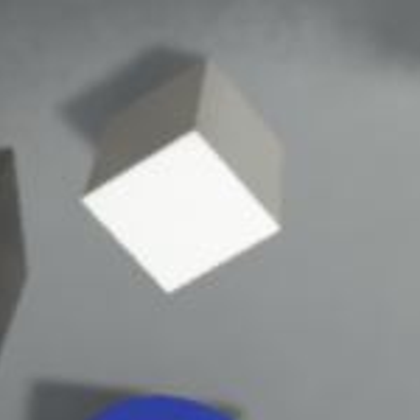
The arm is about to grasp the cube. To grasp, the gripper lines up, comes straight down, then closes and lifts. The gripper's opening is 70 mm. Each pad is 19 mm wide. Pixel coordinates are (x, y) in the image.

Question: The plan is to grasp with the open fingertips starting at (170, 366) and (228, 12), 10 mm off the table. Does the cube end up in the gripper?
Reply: Yes
